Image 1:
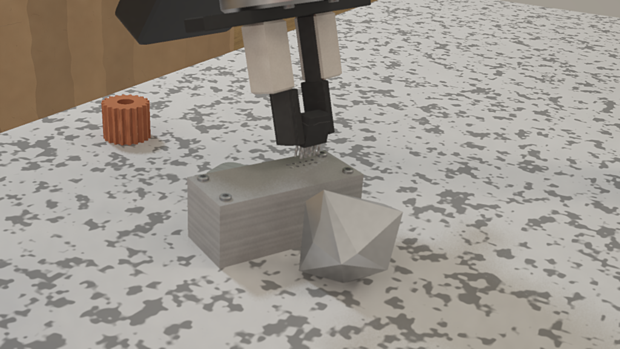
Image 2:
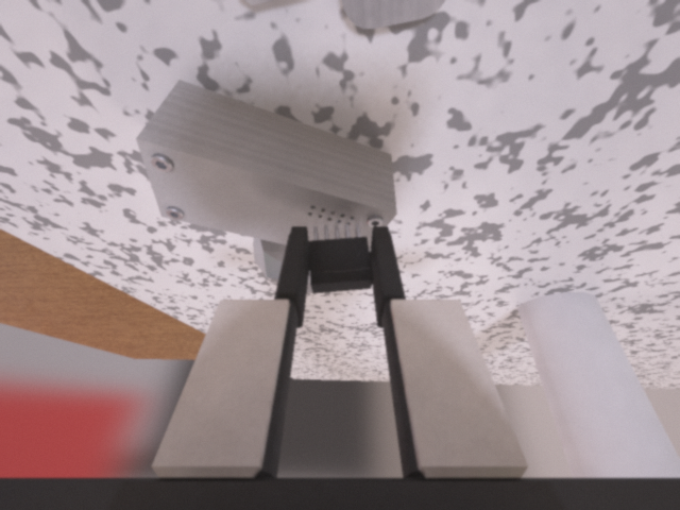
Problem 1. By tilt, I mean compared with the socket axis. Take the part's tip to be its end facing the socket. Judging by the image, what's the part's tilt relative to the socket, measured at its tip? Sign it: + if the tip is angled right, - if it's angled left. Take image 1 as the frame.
-7°
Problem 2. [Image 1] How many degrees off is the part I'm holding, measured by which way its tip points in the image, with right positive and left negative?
-7°
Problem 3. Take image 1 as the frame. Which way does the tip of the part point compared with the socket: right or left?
Left
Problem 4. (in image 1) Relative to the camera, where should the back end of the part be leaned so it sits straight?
Toward the camera
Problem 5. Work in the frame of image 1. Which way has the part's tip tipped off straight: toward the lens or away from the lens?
Toward the lens, by 4°.
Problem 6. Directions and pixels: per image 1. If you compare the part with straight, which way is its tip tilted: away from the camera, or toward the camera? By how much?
Toward the camera, 4 degrees
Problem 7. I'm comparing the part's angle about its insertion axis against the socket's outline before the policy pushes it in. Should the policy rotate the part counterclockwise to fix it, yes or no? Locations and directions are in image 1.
No.
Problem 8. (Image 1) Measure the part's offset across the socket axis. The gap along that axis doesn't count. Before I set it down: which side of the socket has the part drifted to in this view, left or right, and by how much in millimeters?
Right, 2 millimeters
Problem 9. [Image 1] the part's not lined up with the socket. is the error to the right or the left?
to the right
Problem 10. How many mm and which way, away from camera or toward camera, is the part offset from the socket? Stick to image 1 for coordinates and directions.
1 mm away from the camera.
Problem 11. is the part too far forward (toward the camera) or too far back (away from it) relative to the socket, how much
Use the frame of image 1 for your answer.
too far back, 1 mm
